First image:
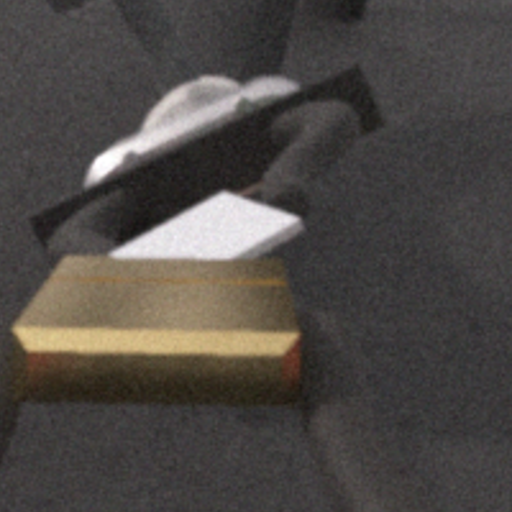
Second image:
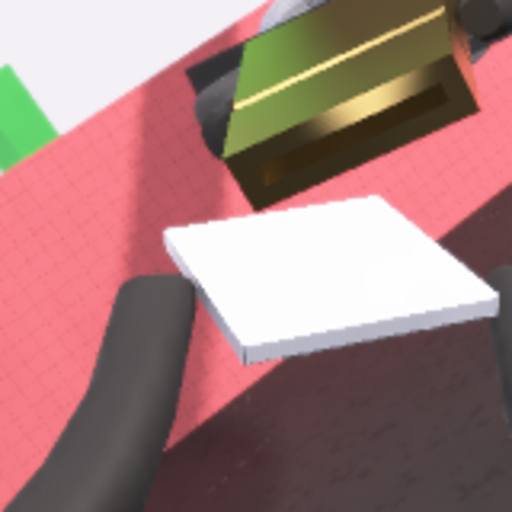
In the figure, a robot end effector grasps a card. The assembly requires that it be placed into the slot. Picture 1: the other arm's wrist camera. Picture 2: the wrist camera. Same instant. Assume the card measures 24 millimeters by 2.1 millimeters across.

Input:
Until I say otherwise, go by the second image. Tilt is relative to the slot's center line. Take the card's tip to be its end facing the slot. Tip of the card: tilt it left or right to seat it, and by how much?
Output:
Right by 19°
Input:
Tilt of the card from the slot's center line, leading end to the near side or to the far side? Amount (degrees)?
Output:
Far side, 11 deg
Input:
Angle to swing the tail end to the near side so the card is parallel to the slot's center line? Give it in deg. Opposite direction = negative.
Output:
-11
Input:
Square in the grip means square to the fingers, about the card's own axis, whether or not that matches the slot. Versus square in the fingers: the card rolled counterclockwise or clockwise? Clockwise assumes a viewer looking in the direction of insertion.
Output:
Counterclockwise
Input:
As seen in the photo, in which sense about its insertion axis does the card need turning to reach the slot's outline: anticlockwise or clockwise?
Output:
anticlockwise
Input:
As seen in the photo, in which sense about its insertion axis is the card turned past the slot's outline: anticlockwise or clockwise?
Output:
clockwise
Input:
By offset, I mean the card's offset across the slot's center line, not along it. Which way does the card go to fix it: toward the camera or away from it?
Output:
Toward the camera, 4 mm.
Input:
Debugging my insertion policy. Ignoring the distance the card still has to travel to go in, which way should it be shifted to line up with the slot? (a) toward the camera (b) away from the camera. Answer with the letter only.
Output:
a
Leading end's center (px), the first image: (236, 261)
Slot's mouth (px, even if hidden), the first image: (173, 286)
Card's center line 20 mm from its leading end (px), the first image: (191, 239)
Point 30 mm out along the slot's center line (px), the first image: (181, 245)
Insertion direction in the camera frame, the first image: [-0.03, 0.20, -0.98]
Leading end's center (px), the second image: (273, 221)
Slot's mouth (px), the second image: (351, 135)
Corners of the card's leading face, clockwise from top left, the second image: (163, 229), (376, 195), (377, 213), (165, 248)
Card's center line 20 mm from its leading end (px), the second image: (332, 283)
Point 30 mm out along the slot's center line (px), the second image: (349, 263)
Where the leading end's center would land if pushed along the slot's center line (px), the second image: (280, 162)
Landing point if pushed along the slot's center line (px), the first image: (237, 282)
